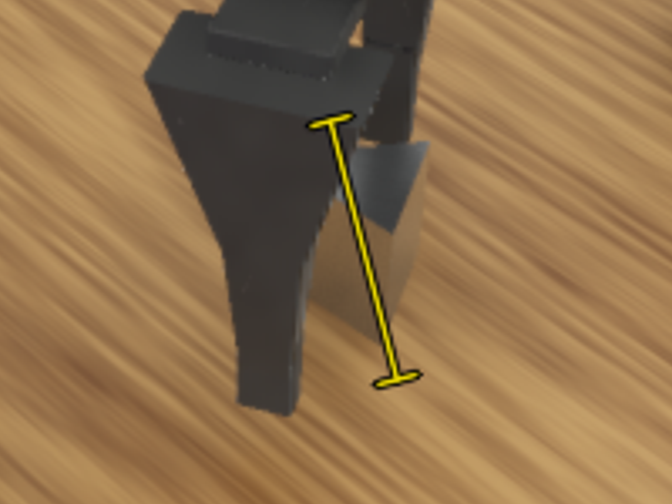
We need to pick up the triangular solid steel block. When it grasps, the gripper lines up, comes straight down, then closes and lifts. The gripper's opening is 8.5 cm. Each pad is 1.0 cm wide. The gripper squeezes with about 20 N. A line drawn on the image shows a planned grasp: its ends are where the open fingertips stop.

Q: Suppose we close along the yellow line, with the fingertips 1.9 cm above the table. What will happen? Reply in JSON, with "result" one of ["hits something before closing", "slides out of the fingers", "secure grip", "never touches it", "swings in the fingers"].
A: {"result": "secure grip"}
